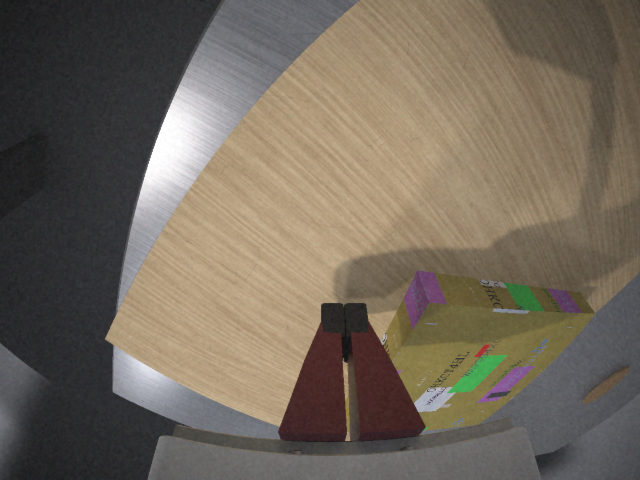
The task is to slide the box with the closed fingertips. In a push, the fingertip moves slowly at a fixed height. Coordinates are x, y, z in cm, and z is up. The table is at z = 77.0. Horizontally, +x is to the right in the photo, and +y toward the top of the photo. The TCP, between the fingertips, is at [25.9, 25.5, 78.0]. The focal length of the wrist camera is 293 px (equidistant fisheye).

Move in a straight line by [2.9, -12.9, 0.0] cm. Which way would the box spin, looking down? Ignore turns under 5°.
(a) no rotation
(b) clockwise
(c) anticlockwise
c

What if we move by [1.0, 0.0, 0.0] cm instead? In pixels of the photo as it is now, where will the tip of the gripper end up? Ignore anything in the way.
[363, 317]

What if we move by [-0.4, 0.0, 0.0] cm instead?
[334, 317]

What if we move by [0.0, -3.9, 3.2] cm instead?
[340, 412]

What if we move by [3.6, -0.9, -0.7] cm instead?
[409, 317]
